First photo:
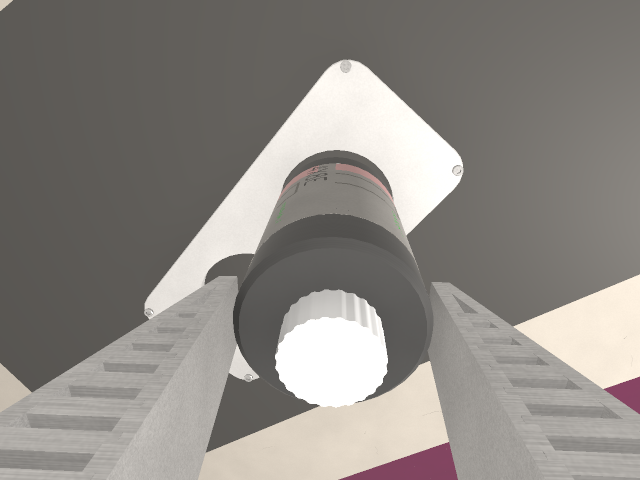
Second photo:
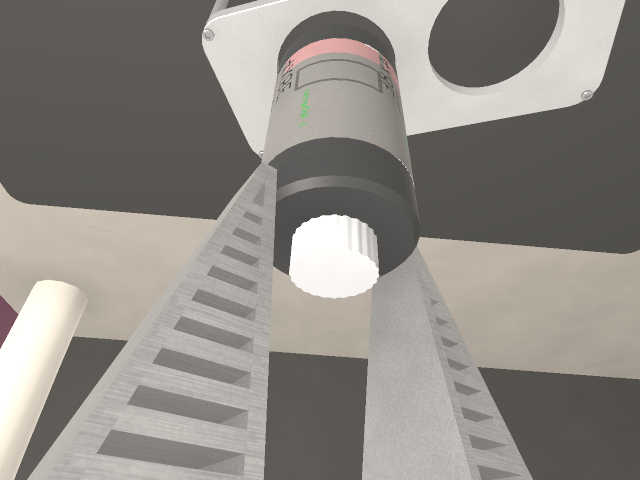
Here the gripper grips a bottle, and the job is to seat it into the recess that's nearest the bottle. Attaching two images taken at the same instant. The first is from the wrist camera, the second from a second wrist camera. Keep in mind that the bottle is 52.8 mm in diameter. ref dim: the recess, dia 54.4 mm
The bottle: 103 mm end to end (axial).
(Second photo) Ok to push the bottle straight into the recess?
Yes. It's lined up and straight, so slide it straight in.
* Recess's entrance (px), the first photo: [336, 207]
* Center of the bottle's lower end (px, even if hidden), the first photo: [335, 213]
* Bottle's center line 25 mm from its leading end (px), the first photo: [334, 234]
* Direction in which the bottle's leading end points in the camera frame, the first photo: [0.04, -0.40, 0.92]
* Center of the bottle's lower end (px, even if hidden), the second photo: [336, 82]
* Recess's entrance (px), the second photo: [336, 72]
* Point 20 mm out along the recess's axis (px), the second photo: [335, 97]
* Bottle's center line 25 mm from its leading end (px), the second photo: [336, 116]
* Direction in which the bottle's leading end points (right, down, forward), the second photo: [0.03, -0.78, 0.62]
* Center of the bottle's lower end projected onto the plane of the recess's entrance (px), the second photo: [337, 73]
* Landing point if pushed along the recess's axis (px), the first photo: [335, 207]
